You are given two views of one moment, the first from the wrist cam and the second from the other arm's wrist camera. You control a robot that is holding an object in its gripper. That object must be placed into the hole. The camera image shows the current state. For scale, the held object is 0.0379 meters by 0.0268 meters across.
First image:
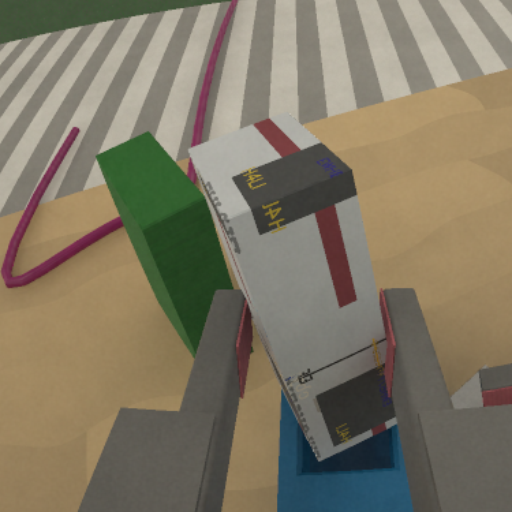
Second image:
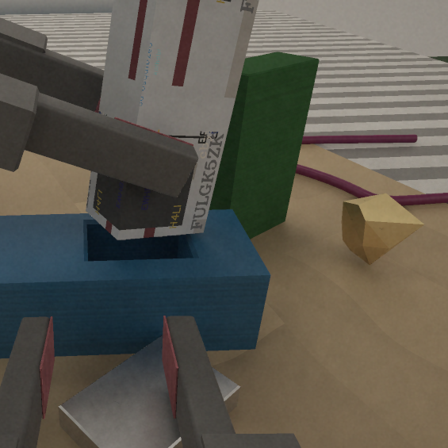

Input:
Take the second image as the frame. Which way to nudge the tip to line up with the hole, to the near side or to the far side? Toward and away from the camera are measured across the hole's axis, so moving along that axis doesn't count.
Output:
near side
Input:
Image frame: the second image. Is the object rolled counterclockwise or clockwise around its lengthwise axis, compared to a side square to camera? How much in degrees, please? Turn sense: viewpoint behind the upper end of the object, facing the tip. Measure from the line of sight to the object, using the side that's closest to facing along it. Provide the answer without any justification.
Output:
35 degrees counterclockwise
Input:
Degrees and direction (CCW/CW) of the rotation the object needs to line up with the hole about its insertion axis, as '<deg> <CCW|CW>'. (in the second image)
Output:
24 CW
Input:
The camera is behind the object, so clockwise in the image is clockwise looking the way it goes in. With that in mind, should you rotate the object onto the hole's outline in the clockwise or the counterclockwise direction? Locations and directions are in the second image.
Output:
Rotate it in the clockwise direction.
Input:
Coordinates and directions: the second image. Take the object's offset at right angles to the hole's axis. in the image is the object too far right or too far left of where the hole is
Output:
too far right
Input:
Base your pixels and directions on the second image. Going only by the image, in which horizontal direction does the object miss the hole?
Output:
Rightward
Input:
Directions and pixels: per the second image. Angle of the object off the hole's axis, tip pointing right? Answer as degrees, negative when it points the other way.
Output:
-8
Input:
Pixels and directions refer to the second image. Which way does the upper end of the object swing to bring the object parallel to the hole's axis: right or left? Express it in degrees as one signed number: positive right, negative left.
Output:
-8
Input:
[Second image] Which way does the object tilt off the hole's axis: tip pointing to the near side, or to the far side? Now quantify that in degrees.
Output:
8 degrees to the near side
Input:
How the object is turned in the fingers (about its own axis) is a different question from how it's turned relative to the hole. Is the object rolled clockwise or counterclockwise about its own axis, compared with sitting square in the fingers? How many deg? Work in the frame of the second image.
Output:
22 degrees counterclockwise
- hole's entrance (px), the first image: x=346, y=412
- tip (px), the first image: x=335, y=398
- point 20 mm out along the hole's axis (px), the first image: x=342, y=381
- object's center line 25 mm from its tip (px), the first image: x=318, y=346
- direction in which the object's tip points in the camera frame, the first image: [0.22, 0.83, 0.50]
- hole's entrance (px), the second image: x=137, y=237
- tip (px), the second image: x=143, y=222
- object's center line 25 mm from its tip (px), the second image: x=155, y=160
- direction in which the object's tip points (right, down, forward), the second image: [-0.13, 0.91, 0.39]
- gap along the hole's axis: 4.9 mm
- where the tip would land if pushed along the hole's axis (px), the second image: x=143, y=233
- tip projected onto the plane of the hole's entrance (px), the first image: x=336, y=406
